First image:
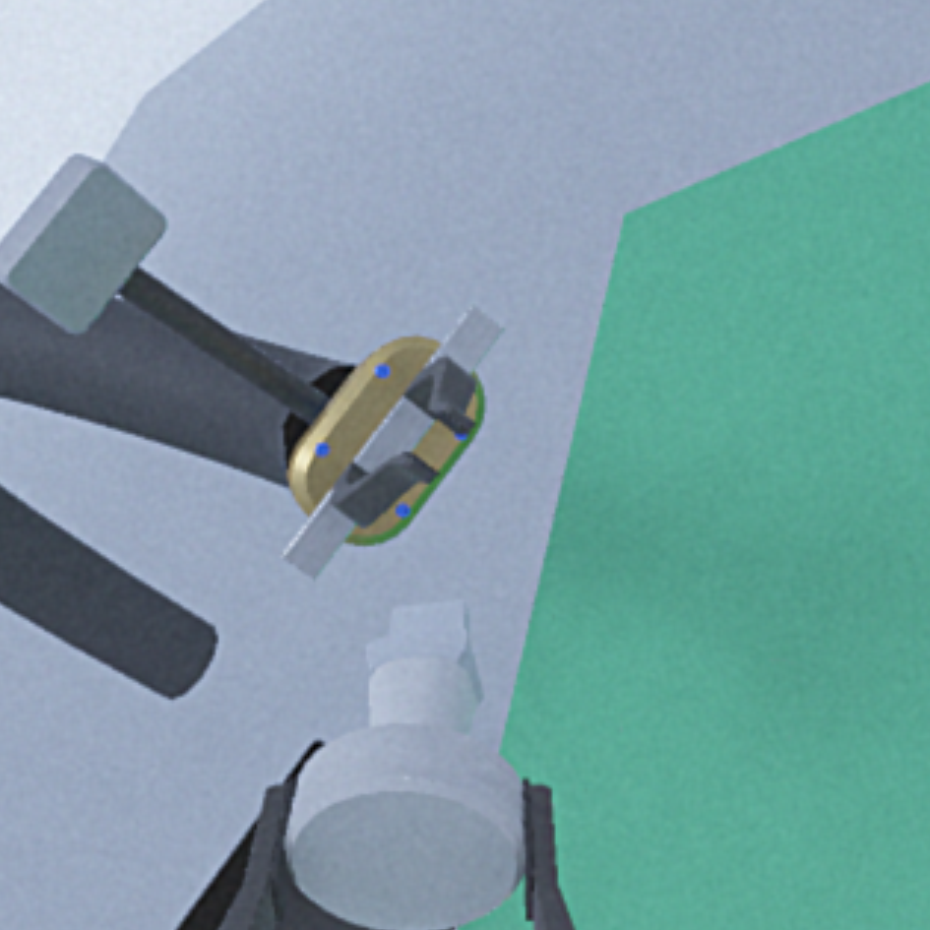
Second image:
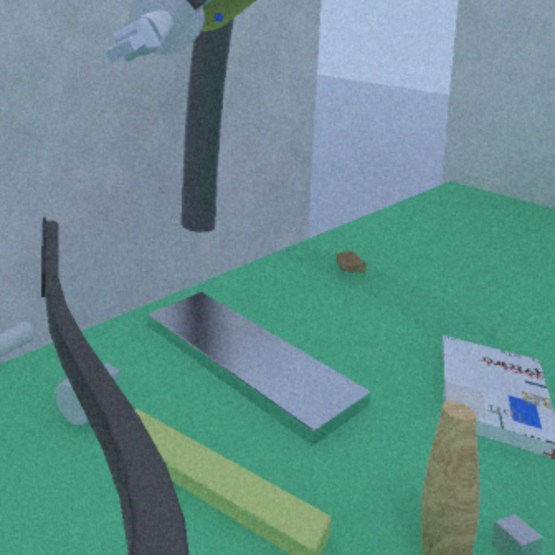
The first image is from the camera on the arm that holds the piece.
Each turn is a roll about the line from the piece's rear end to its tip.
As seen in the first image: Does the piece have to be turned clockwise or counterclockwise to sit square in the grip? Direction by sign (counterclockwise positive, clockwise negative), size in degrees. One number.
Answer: -11
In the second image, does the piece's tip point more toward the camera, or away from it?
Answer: Toward
